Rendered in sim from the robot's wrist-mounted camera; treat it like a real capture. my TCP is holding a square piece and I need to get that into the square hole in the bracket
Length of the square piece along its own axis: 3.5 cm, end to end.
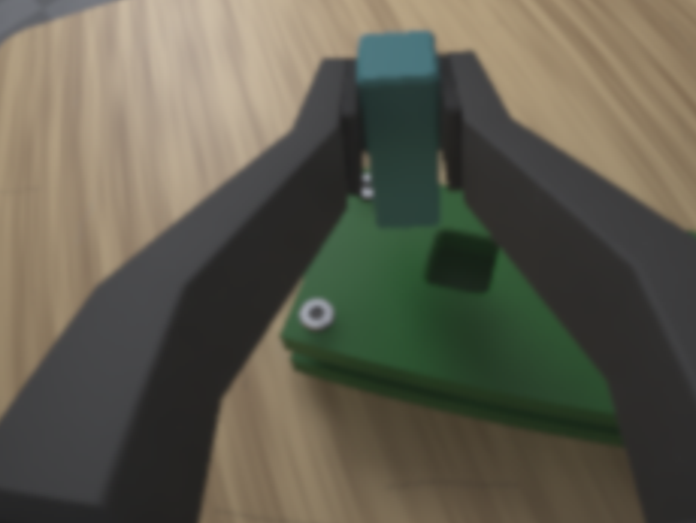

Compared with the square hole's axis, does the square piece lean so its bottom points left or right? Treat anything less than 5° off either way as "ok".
ok

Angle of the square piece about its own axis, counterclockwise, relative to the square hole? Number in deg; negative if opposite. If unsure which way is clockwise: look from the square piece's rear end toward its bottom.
18

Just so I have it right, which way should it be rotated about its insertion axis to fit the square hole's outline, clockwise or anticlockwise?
Clockwise

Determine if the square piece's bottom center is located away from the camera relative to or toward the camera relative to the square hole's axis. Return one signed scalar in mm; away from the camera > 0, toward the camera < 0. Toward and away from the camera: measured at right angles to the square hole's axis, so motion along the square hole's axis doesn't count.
5.3

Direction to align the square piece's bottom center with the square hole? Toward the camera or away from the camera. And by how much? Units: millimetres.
Toward, 5.3 mm

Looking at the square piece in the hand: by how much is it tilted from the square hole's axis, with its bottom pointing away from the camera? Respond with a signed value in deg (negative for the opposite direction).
0

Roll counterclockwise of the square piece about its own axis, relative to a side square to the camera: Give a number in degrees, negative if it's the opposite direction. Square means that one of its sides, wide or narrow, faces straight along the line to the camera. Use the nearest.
-1

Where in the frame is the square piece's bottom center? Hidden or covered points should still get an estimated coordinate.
(407, 204)

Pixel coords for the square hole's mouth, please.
(462, 260)

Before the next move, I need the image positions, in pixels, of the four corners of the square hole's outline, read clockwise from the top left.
(439, 228), (501, 241), (488, 295), (422, 281)

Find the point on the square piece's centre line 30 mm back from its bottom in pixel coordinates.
(399, 81)

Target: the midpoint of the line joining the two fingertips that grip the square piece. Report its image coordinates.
(399, 91)

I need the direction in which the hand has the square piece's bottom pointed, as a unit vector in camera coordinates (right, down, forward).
[0.07, 0.70, 0.71]

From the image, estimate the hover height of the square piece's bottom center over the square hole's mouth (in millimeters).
10.6 mm

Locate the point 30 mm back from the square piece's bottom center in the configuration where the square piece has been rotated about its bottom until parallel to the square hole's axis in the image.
(401, 81)

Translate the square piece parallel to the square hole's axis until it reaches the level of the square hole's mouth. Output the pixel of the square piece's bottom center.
(408, 237)
